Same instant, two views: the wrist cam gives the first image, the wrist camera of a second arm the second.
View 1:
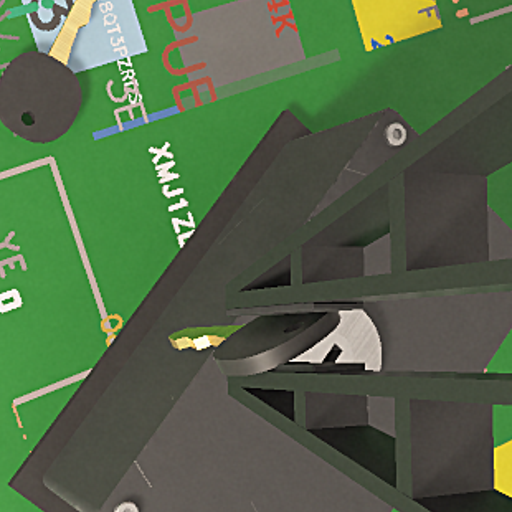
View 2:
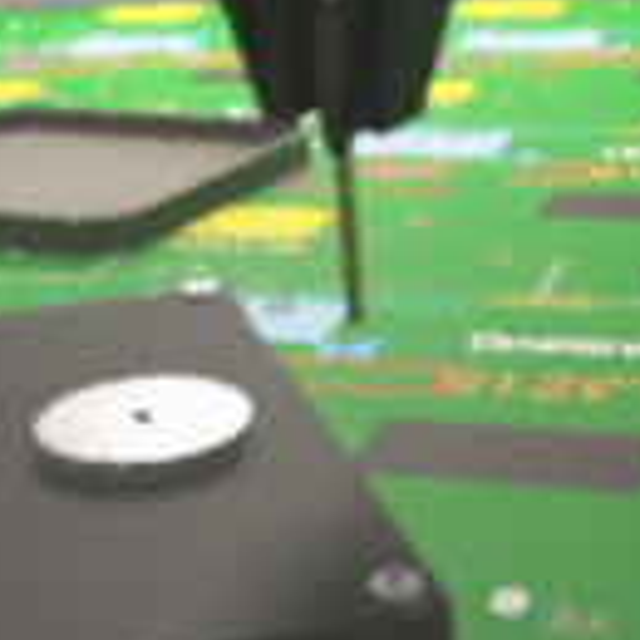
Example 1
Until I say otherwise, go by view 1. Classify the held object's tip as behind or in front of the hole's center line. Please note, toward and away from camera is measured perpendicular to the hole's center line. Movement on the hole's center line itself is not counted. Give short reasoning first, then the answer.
View 1: tip at (173, 339), hole at (331, 357)
View 2: tip at (357, 323), hole at (142, 417)
Let g be the gap along the axis, d the offset away from view 1's camera, and s the offset downward in view 1
s ≈ -1.0 mm
In view 1 it looks -34.8 mm out along the axis: 0.55 g + 0.83 d = -34.8
In view 2 it looks 10.9 mm out along the axis: 0.93 g - 0.23 d + 0.28 s = 10.9
Solving: g = 1.4 mm, d = -42.9 mm
Answer: in front
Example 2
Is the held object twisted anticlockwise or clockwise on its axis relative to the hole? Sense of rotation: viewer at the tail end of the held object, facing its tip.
clockwise
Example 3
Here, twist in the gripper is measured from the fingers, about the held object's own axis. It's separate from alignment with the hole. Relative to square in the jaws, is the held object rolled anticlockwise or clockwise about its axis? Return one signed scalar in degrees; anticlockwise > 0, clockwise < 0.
29
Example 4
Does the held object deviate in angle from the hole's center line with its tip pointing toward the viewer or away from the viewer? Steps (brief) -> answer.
If it were straight, the held object would be seen about 24° from end-on
It's seen about 29° from end-on
Its tail end leans 29 - 24 = 5° away from the viewer, so its tip points toward the viewer
Answer: toward
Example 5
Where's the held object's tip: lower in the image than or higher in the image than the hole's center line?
higher
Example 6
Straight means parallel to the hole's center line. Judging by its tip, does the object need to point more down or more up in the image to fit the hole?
up
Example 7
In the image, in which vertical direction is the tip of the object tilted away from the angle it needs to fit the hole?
Down
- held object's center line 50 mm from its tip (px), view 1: (310, 335)
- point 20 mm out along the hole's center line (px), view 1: (382, 362)
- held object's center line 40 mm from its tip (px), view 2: (338, 65)
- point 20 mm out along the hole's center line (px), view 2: (129, 276)
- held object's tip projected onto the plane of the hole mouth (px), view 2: (357, 332)
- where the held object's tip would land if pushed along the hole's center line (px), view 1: (171, 339)
